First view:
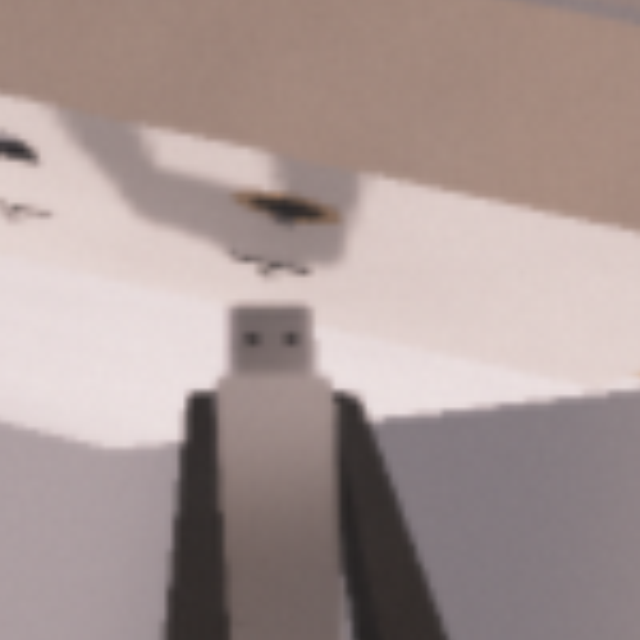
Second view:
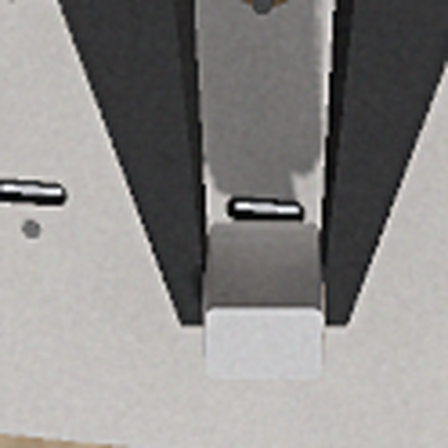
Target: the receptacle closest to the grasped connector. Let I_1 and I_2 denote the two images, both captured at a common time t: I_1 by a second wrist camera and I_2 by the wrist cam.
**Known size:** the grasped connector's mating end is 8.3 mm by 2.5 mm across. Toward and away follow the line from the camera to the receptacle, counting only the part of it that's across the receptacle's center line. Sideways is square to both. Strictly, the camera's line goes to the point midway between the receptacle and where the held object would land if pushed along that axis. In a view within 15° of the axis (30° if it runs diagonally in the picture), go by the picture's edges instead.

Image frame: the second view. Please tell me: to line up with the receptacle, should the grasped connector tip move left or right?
Left

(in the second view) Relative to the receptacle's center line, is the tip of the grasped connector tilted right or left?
Left

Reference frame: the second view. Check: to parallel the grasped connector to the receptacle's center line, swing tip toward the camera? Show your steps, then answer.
Tip at (264, 231)
30 mm back along its center line: (264, 339)
If it were straight, that would be at (188, 367)
The difference has a component of 56.3 px toward the camera
At about 9.98 px/mm, that's 56.3 / 9.98 = 5.6 mm
Its rear end leans asin(5.6 / 30) = 11° that way, so its tip points away from the camera
So: Yes

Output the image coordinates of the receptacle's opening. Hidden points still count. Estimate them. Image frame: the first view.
(270, 264)

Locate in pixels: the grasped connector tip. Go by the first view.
(269, 306)

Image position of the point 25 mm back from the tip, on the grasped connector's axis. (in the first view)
(279, 596)

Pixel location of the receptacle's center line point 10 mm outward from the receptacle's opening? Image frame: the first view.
(249, 371)

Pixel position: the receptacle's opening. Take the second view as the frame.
(265, 210)

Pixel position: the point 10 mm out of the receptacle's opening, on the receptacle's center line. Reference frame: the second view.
(243, 250)

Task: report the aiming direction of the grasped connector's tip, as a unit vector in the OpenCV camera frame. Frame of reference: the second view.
[0.00, -0.44, 0.90]

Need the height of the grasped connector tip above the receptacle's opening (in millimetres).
3.7 mm

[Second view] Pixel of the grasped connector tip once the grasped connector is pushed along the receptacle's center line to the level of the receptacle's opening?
(271, 217)

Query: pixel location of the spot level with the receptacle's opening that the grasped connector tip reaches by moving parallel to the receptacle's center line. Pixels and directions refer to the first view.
(277, 267)
